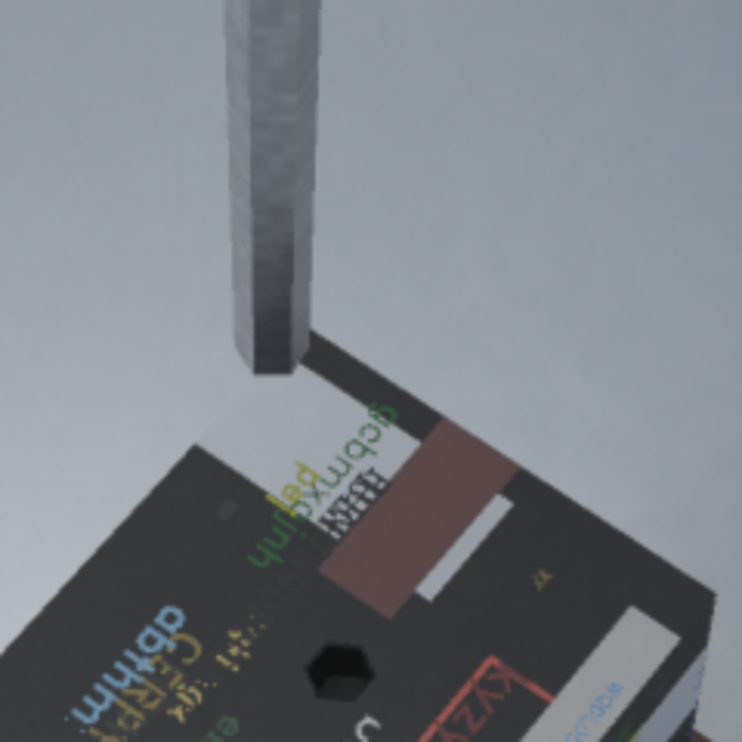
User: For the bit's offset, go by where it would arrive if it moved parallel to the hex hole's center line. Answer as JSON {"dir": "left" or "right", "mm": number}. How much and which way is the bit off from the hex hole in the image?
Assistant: {"dir": "left", "mm": 1.7}
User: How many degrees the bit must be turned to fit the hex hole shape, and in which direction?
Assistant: 9° clockwise
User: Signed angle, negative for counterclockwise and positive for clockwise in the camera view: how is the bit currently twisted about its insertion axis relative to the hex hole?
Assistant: -9°
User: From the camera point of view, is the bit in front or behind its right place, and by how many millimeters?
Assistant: Behind, 2.3 mm
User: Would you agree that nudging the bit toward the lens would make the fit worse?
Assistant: No
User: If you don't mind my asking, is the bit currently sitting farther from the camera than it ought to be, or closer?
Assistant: farther
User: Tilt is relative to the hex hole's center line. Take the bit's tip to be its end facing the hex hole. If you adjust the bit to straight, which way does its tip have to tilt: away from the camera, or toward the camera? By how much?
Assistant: Toward the camera, 8 degrees
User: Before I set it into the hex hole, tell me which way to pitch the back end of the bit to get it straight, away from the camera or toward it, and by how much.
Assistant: Away from the camera by 8°
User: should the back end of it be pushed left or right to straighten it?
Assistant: left
